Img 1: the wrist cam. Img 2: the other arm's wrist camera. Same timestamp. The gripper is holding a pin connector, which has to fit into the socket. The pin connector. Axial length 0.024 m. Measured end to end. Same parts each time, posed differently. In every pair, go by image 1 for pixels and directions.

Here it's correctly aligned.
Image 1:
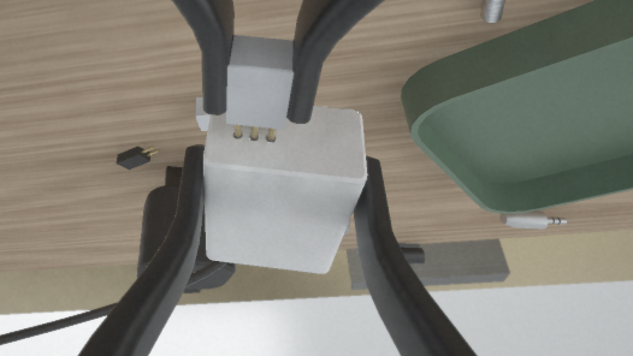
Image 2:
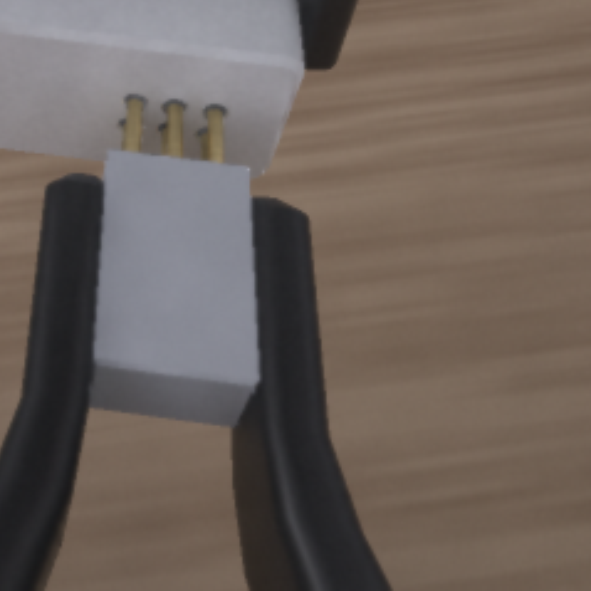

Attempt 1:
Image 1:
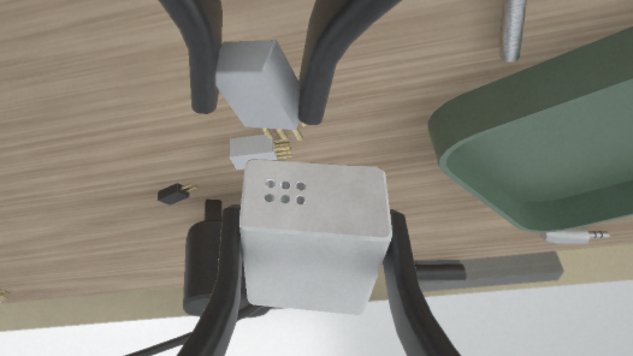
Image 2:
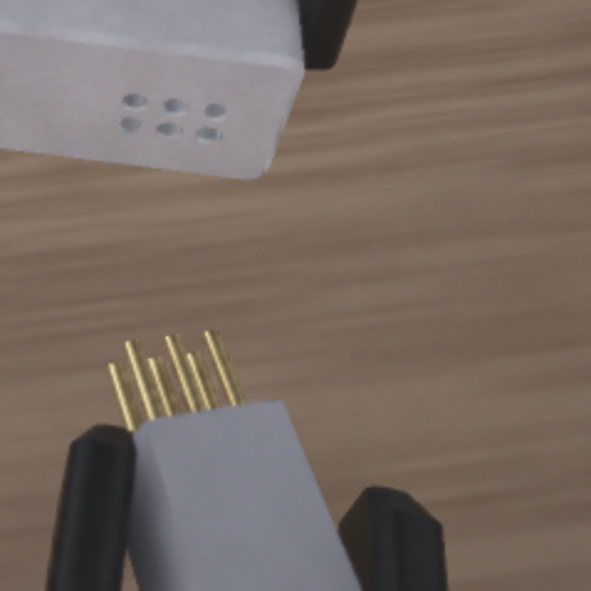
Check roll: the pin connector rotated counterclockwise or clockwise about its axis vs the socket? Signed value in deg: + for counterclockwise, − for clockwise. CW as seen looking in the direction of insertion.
-15

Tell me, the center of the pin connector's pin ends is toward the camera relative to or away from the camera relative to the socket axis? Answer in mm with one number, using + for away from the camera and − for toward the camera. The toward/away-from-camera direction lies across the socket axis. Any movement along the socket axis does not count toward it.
+3.9

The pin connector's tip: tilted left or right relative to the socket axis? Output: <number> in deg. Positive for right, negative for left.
+21

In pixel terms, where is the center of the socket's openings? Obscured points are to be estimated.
[285, 191]

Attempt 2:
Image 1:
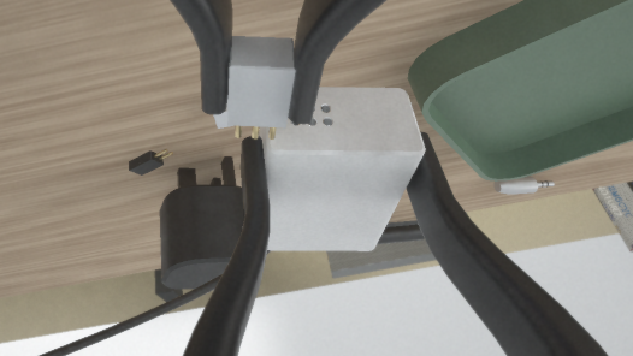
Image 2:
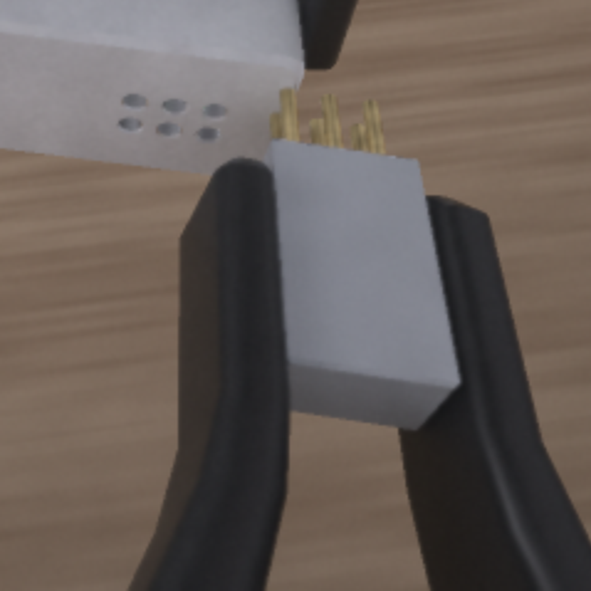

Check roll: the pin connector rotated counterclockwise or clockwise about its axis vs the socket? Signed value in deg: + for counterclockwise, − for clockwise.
-2

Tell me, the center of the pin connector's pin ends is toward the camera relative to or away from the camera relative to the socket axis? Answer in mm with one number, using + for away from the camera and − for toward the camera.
-6.5

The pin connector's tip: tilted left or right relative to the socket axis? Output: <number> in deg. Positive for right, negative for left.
0

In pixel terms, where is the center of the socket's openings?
[310, 114]

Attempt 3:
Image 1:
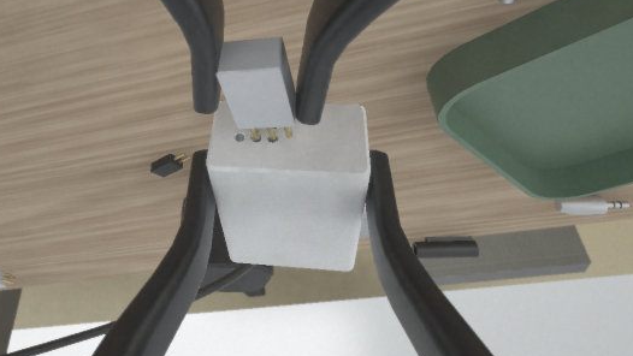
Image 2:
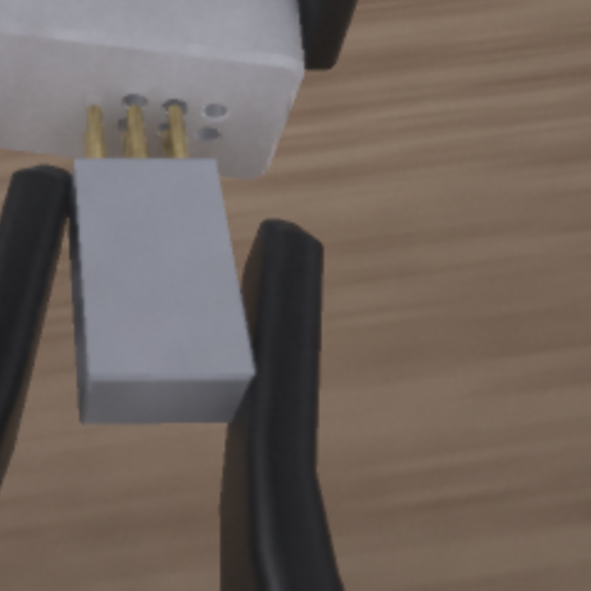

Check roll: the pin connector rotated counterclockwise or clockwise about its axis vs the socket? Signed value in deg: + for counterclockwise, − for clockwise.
0

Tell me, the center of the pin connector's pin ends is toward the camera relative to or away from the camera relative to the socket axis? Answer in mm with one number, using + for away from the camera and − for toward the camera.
-0.8

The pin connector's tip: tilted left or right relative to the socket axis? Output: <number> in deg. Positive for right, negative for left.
+8

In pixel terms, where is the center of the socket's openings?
[256, 130]
